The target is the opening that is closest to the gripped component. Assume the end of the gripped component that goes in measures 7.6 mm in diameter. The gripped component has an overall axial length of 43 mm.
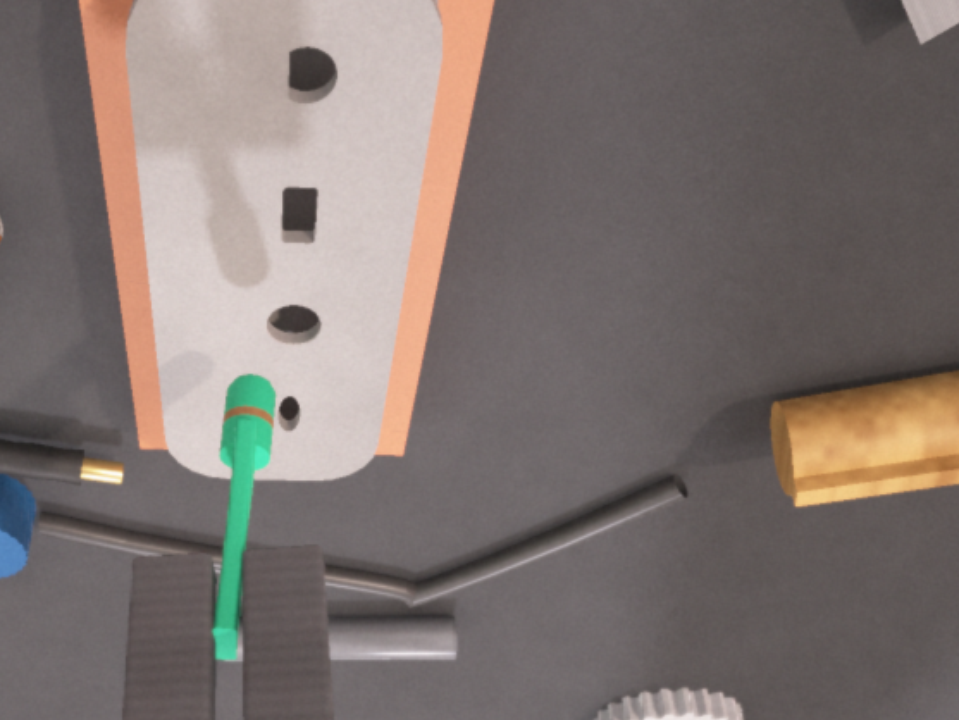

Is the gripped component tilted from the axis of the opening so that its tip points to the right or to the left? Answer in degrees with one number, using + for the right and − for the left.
3
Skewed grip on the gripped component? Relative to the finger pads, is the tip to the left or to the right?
right
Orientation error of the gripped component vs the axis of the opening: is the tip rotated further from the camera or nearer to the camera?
nearer
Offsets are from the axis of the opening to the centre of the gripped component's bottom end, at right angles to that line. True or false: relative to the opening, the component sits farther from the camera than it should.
False
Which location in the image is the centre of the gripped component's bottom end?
[252, 386]
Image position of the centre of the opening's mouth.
[293, 325]
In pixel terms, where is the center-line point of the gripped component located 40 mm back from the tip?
[227, 624]
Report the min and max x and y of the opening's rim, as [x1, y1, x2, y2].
[266, 306, 320, 344]
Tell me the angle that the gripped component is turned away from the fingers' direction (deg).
10°
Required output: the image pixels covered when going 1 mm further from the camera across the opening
4.5
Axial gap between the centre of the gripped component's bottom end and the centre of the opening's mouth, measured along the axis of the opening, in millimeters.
14 mm
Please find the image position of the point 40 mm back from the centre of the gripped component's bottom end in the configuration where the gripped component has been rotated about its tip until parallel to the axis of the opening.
[242, 614]
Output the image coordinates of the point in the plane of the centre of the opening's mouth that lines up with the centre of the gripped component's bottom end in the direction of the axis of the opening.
[254, 322]
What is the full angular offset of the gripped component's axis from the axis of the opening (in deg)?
5°
